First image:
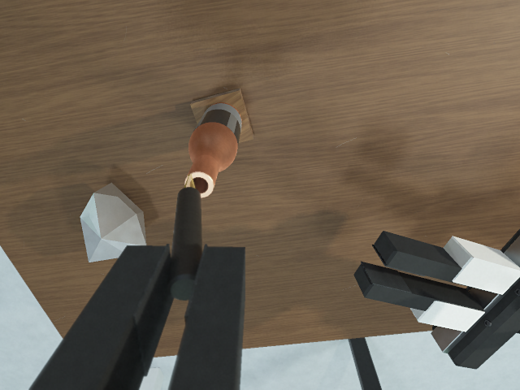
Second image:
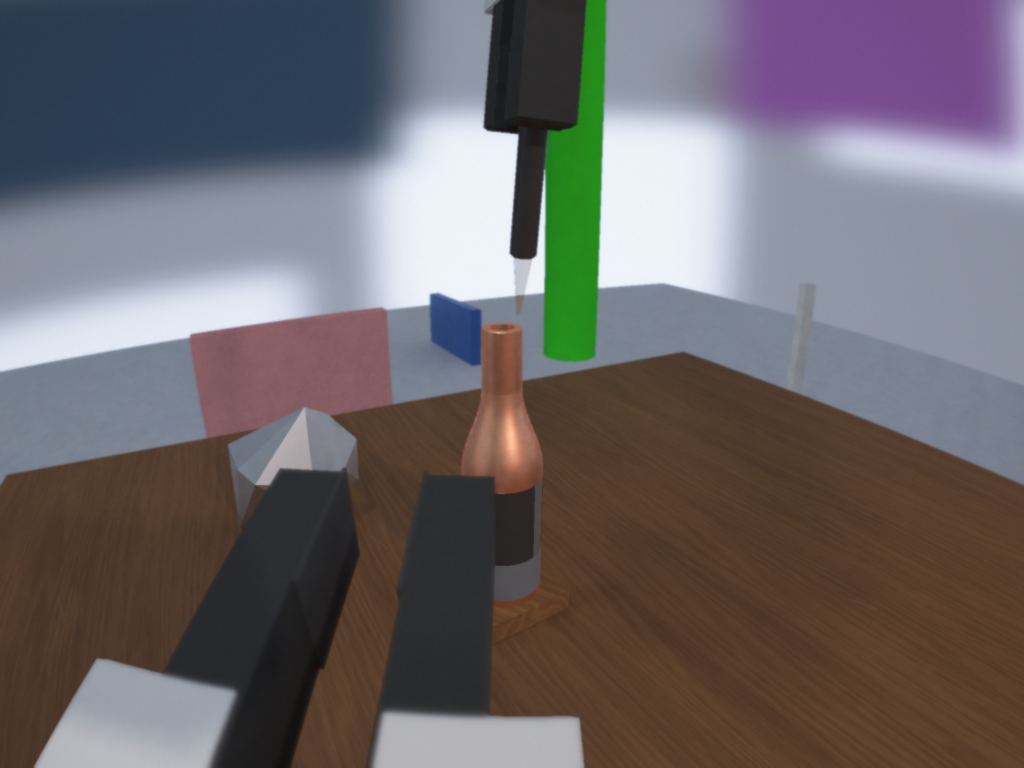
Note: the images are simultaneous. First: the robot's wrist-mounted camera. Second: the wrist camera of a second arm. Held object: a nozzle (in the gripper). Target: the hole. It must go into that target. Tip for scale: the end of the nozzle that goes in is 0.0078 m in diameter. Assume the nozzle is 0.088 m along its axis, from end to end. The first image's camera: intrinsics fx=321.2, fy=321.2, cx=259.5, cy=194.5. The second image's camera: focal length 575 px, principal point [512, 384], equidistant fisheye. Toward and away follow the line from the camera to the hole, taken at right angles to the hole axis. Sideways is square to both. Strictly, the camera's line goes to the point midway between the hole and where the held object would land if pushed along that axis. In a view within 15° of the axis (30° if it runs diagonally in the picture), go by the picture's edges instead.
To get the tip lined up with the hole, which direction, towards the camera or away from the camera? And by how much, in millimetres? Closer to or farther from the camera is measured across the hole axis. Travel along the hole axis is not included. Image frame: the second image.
Towards, 6 mm
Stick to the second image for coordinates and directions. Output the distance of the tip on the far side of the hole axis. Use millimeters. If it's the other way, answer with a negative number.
6
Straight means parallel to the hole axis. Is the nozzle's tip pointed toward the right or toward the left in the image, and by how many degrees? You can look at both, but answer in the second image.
Toward the left, 4°
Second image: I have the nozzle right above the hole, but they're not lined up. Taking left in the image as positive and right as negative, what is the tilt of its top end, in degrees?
-4°
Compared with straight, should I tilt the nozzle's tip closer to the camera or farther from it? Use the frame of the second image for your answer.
Closer to the camera.
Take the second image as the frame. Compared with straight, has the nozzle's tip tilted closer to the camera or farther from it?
Farther from the camera.
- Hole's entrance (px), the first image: [199, 185]
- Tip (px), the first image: [190, 175]
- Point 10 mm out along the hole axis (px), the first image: [196, 193]
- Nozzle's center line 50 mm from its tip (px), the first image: [188, 223]
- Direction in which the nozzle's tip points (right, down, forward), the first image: [-0.17, -0.46, 0.87]
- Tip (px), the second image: [518, 314]
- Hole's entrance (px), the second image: [501, 327]
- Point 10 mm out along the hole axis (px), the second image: [501, 303]
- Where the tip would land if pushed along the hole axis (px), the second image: [518, 323]
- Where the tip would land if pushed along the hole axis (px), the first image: [191, 172]
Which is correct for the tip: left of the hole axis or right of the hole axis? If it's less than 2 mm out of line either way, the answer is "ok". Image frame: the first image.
Left
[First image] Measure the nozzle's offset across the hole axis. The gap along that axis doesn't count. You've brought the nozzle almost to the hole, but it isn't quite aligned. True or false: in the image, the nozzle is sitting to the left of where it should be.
True
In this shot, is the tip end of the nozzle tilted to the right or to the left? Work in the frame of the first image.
It's tilted to the left.
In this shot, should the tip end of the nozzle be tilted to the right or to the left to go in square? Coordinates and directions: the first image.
It should be tilted to the right.
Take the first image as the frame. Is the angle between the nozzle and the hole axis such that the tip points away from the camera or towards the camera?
Away
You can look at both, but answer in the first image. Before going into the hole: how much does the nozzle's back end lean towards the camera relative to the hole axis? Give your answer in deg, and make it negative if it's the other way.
5
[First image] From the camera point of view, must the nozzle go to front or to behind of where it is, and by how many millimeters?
To behind, 6 mm
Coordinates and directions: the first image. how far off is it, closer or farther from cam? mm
closer, 6 mm
